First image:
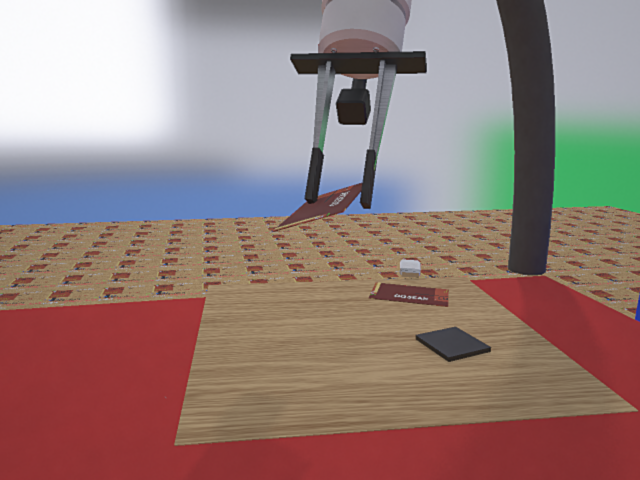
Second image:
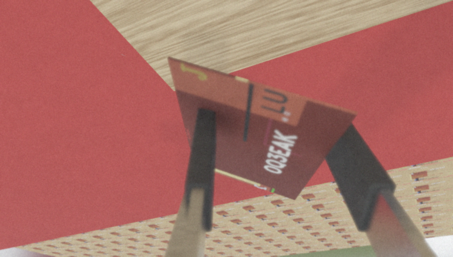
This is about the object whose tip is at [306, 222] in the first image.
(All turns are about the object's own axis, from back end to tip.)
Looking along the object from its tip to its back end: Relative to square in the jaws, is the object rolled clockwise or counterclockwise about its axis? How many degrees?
counterclockwise, 20°
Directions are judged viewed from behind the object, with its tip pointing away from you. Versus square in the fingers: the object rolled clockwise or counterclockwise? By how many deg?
clockwise, 20°
